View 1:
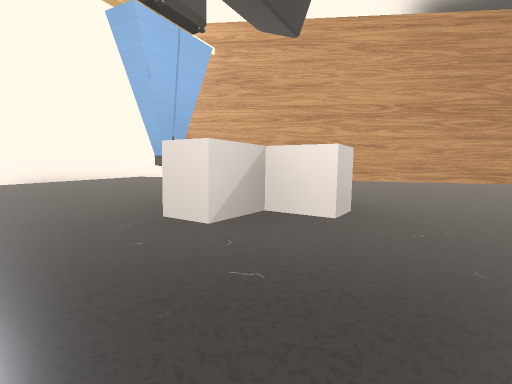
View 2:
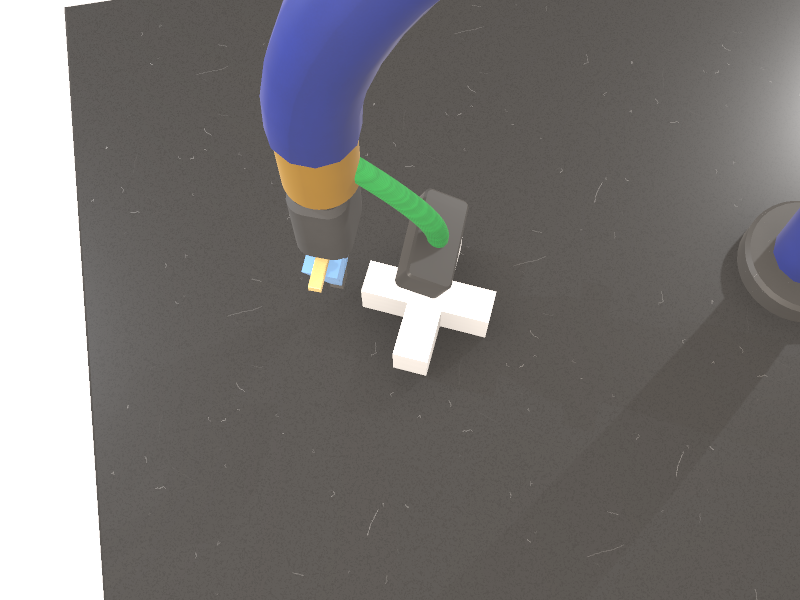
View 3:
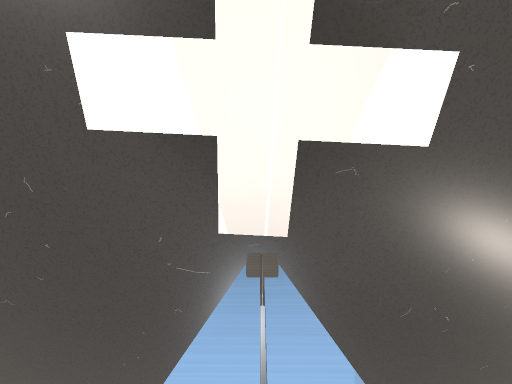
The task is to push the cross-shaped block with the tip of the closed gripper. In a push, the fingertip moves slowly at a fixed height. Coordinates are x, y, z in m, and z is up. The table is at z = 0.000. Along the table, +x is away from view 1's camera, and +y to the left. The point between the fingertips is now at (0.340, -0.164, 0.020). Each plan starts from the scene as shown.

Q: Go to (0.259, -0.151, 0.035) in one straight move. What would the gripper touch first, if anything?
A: Nothing

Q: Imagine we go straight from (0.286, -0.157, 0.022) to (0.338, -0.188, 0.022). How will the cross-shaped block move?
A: It slides, and turns clockwise by about 25° (seen from above).

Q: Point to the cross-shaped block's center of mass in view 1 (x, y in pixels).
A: (257, 177)

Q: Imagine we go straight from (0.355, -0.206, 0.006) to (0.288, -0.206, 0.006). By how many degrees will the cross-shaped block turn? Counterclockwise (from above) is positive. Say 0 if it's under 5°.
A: 43

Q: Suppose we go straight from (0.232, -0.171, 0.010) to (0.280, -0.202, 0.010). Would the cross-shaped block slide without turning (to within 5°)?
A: Yes.

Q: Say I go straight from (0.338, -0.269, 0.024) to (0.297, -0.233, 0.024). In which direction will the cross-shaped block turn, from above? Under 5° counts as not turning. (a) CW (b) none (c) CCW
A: a
